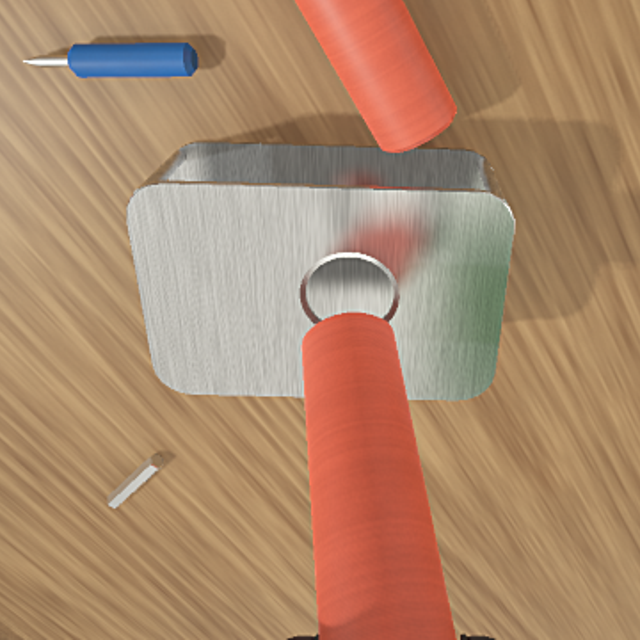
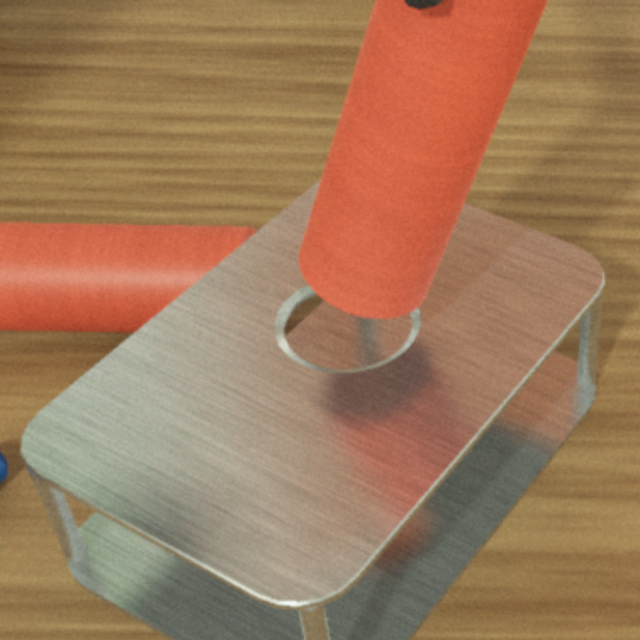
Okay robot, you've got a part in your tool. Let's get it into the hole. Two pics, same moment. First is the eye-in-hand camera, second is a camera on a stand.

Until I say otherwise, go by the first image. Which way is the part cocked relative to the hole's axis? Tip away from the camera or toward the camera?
toward
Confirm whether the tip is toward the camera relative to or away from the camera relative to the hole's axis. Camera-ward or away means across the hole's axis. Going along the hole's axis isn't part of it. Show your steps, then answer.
The first image: tip at (347, 337), hole at (349, 296)
The second image: tip at (361, 277), hole at (347, 321)
Let g be the gap along the axis, d the offset away from the first image's camera, and s the offset to the right in the first image
s ≈ 1.0 mm
In the first image it looks 13.0 mm out along the axis: 0.55 g + 0.84 d = 13.0
In the second image it looks 9.5 mm out along the axis: 0.74 g - 0.49 d + 0.46 s = 9.5
Solving: g = 15.7 mm, d = 5.2 mm
Answer: away
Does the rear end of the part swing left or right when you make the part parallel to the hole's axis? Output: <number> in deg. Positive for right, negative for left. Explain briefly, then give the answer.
Tip at (347, 337)
50 mm back along its center line: (368, 496)
If it were straight, that would be at (333, 464)
The difference has a component of 39.5 px right
At about 4.0 px/mm, that's 39.5 / 4.0 = 9.9 mm
Its rear end leans asin(9.9 / 50) = 11° that way, so its tip points left
Answer: -11
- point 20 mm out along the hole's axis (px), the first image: (345, 332)
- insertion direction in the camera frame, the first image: [0.00, -0.42, 0.91]
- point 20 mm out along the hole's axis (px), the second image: (339, 255)
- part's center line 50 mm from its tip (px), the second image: (426, 95)
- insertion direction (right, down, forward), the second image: [-0.01, 0.69, 0.72]
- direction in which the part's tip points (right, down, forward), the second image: [-0.34, 0.65, 0.68]
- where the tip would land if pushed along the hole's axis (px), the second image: (367, 328)
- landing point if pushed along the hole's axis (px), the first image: (351, 309)
